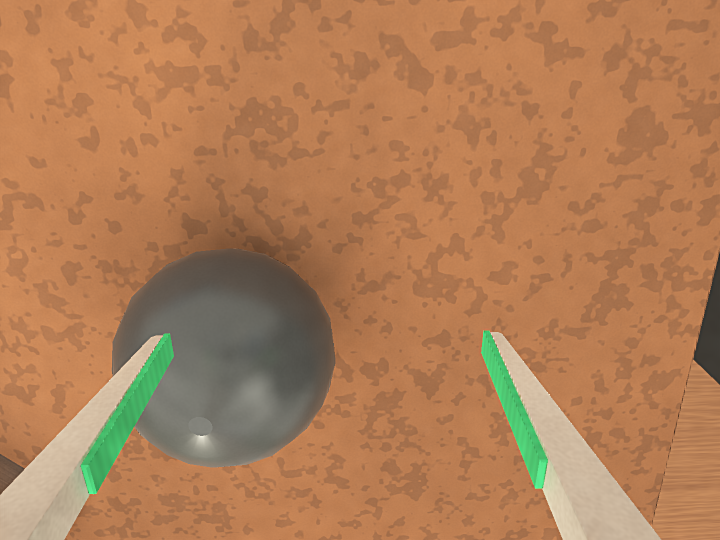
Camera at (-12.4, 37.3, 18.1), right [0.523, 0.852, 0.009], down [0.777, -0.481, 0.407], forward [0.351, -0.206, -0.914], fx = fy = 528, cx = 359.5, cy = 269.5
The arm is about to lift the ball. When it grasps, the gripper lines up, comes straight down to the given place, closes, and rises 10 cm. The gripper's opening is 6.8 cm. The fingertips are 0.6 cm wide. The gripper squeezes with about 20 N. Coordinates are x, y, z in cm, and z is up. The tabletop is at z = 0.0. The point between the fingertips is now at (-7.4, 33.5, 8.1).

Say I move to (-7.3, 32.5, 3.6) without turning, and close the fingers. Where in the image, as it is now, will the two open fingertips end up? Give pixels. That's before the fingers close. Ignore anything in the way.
(194, 282) and (418, 280)

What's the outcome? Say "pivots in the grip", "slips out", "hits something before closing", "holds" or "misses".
hits something before closing
